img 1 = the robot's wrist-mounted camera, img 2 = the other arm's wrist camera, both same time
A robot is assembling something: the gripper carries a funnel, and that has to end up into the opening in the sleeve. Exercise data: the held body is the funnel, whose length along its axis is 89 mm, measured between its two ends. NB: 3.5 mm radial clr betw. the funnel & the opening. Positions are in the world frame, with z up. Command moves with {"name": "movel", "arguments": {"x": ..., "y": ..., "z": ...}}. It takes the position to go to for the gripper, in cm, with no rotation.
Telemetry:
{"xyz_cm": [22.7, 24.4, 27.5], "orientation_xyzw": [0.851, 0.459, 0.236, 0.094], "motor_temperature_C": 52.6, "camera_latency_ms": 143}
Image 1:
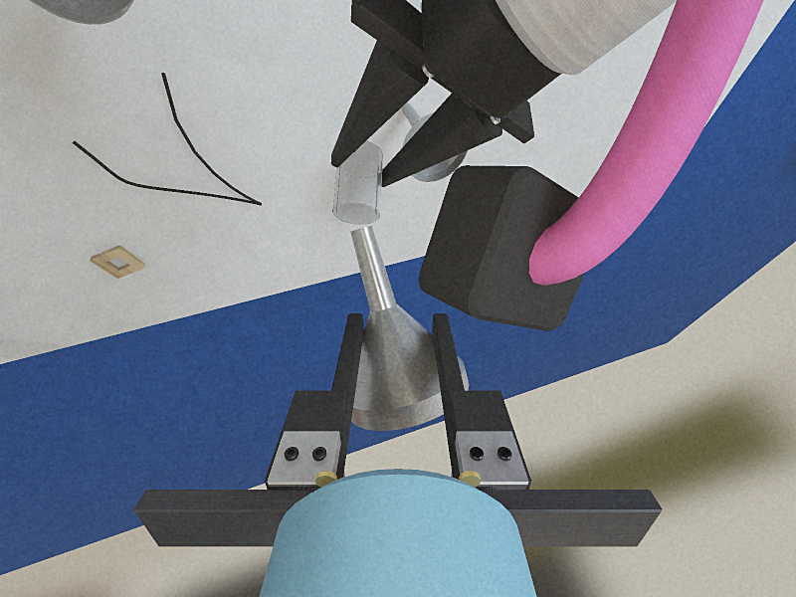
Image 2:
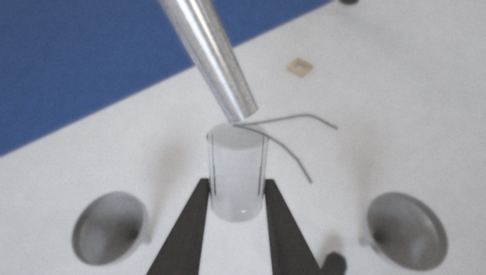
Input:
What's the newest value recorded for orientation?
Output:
[0.851, 0.459, 0.236, 0.094]
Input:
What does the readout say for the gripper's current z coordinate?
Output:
27.5
